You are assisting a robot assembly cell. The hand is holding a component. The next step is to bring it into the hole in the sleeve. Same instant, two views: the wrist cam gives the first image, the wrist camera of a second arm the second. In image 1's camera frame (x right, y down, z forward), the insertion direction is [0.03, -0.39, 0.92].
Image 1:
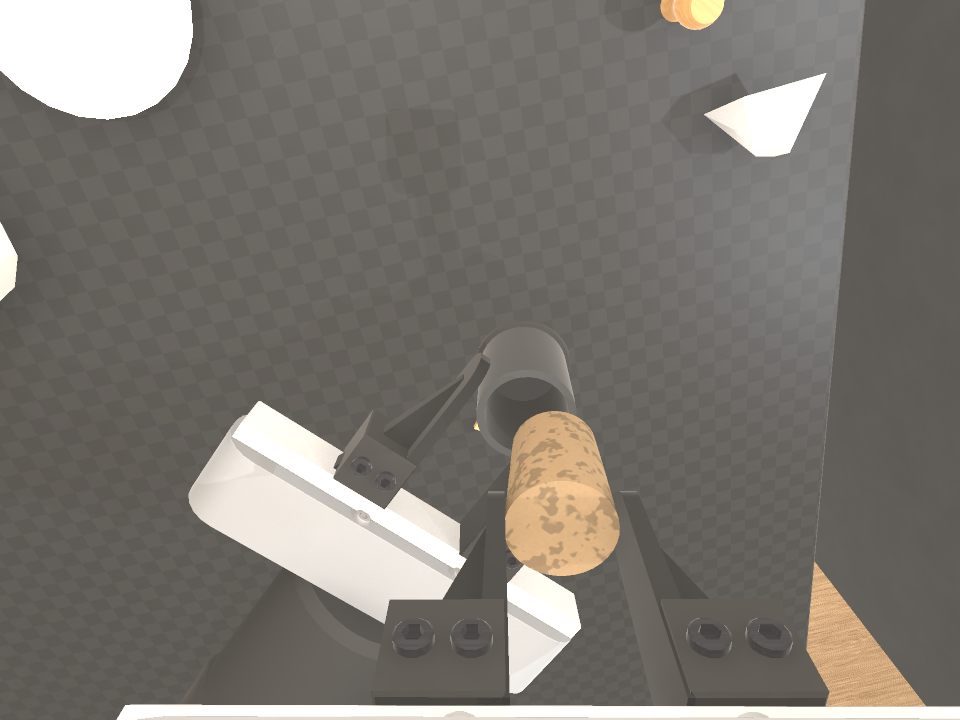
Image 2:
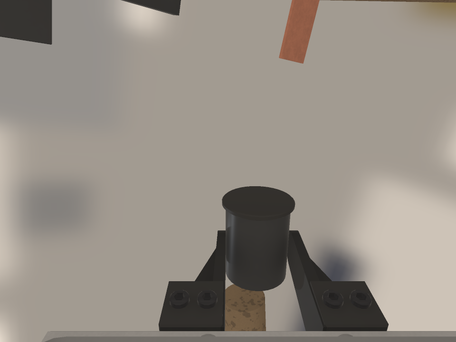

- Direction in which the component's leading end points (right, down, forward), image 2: [-0.02, -0.95, -0.31]
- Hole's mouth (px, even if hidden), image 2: x=255, y=270
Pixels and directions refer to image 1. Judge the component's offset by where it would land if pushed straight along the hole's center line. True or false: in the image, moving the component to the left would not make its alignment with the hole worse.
True
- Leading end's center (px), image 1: x=554, y=448
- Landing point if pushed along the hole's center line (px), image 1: x=549, y=414
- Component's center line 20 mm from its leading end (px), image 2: x=243, y=329
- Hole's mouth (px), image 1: x=526, y=415
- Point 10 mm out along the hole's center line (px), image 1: x=527, y=434
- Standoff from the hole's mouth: 17 mm
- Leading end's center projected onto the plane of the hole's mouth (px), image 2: x=244, y=265
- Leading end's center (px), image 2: x=243, y=296
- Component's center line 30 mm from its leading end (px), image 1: x=561, y=526
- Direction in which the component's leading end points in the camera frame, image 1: [0.06, -0.38, 0.92]
